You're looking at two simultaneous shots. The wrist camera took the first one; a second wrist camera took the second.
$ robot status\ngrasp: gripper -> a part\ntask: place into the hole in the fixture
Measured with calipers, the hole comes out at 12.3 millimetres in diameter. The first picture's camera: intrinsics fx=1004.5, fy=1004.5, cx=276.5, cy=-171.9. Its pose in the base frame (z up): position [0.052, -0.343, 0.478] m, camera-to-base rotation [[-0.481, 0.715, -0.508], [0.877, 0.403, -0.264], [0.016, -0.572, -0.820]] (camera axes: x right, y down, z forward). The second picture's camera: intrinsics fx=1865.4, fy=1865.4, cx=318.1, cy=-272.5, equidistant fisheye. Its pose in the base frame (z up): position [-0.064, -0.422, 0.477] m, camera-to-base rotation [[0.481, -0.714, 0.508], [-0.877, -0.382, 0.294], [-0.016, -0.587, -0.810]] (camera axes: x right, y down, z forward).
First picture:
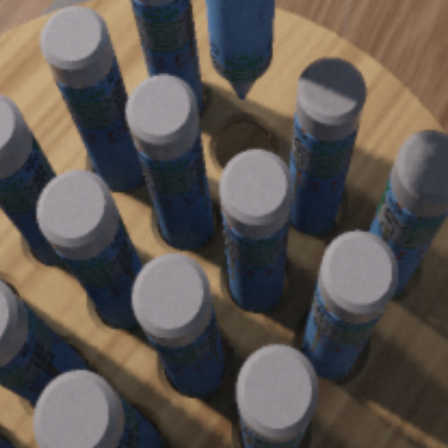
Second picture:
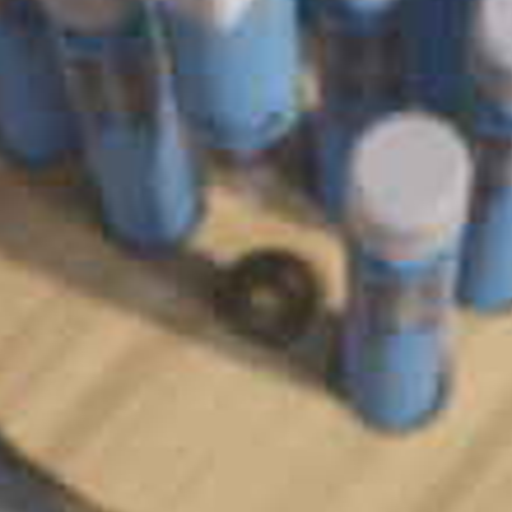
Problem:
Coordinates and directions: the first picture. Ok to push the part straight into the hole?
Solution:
Yes. It's lined up and straight, so guide it straight in.
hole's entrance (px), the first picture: (243, 147)
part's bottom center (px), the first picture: (242, 97)
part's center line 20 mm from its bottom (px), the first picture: (241, 55)
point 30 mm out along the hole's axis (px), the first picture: (241, 97)
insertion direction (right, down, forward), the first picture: [-0.02, 0.57, 0.82]
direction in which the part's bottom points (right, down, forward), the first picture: [-0.02, 0.58, 0.82]
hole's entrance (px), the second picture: (267, 288)
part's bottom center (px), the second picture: (255, 197)
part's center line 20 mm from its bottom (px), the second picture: (244, 122)
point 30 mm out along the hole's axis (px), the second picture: (256, 196)
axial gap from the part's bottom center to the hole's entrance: 29.7 mm
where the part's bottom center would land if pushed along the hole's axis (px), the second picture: (267, 288)
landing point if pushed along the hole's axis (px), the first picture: (244, 146)
